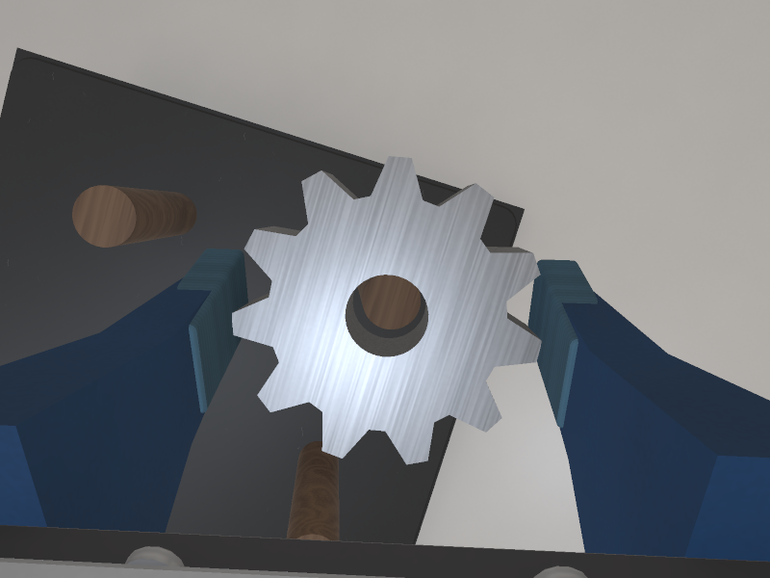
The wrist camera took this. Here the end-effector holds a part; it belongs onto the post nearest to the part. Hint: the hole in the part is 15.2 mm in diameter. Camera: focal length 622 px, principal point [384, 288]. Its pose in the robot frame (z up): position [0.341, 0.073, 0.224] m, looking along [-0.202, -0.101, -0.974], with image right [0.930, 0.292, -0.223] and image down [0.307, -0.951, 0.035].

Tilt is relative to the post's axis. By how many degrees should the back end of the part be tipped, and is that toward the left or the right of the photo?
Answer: 7°, toward the right.

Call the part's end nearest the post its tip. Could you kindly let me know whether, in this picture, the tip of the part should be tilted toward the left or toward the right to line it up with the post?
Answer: The tip should be tilted toward the left.

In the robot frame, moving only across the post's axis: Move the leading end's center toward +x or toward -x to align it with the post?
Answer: +x

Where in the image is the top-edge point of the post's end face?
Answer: [391, 271]

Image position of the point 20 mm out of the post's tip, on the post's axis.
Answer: [400, 315]

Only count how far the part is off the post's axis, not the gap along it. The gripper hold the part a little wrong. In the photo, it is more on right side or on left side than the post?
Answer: Left side

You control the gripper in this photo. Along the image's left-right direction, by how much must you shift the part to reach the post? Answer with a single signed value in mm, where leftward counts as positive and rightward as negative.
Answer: -2.1 mm

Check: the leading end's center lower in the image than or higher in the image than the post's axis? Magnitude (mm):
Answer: higher, 2.4 mm

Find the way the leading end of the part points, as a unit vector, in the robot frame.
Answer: [-0.21, 0.04, -0.98]

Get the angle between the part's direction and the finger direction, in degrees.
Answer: 19°

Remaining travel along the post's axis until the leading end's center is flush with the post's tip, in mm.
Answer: Hard to tell when looking along the axis: probably 10 to 25 mm. A look from the side would settle it.

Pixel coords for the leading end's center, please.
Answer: [389, 302]

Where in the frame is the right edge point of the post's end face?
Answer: [420, 300]

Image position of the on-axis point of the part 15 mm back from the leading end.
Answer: [386, 315]

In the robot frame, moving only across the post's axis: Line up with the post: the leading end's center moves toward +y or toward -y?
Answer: -y

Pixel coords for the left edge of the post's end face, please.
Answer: [362, 301]

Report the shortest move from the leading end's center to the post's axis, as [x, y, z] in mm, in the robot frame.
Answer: [2.6, -1.7, -0.9]

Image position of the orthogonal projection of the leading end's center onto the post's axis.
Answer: [399, 313]

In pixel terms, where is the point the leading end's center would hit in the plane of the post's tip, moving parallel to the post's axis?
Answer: [382, 290]

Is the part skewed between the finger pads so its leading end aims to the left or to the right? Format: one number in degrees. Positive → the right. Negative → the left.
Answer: 0
